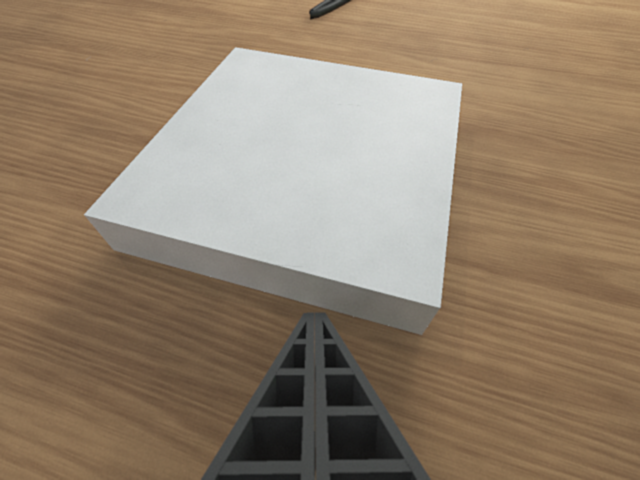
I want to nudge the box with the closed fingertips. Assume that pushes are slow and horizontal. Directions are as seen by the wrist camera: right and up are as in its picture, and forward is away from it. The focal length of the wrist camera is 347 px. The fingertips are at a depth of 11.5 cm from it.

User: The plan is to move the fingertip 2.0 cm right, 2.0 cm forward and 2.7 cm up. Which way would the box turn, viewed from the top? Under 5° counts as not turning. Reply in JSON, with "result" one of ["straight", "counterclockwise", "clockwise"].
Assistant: {"result": "counterclockwise"}

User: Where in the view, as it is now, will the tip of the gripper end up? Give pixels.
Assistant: (367, 250)

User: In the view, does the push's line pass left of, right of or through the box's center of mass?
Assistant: Right of it

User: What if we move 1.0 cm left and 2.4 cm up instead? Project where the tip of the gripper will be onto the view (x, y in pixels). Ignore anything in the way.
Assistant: (283, 262)
